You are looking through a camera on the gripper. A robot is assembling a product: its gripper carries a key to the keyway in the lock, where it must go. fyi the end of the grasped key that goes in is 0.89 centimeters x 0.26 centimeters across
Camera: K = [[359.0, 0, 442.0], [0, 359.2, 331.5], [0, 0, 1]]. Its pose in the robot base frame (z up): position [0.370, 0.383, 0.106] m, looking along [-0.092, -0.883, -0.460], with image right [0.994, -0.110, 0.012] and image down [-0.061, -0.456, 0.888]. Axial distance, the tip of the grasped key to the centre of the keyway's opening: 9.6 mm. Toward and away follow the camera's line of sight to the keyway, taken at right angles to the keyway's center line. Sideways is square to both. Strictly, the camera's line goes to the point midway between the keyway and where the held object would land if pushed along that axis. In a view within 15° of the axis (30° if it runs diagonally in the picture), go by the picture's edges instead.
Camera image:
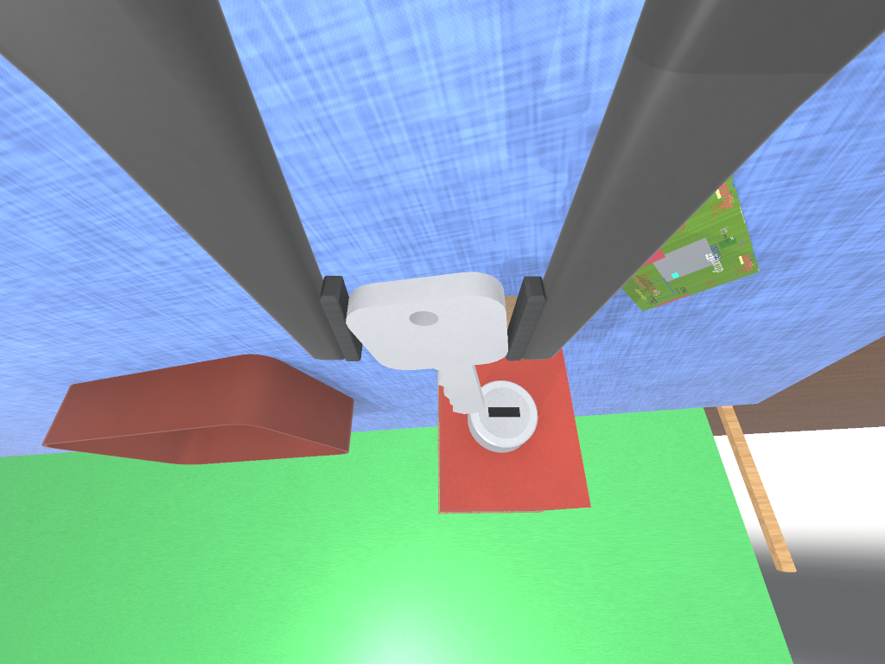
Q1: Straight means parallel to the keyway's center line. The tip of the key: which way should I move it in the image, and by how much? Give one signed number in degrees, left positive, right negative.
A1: 10°
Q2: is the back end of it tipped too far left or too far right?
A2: left
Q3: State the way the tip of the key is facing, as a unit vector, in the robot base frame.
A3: [0.07, -1.00, 0.01]
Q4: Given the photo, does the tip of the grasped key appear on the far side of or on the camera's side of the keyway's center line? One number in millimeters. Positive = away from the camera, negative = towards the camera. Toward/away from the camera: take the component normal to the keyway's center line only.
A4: -7
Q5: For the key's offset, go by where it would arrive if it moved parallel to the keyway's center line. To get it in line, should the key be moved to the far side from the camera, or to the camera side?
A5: To the far side from the camera, 7 mm.
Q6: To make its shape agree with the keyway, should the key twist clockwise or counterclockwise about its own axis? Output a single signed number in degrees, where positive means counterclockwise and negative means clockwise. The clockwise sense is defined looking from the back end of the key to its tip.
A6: 0
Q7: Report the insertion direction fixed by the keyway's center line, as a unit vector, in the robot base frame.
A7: [-0.13, -0.99, 0.00]
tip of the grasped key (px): (468, 408)
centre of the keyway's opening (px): (504, 412)
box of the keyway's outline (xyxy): [488, 407, 520, 417]
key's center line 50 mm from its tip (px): (426, 313)
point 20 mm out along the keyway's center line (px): (518, 390)
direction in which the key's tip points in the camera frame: [0.18, 0.46, 0.87]
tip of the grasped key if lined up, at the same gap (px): (510, 402)
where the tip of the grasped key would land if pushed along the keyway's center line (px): (465, 417)
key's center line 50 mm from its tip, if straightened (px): (499, 312)
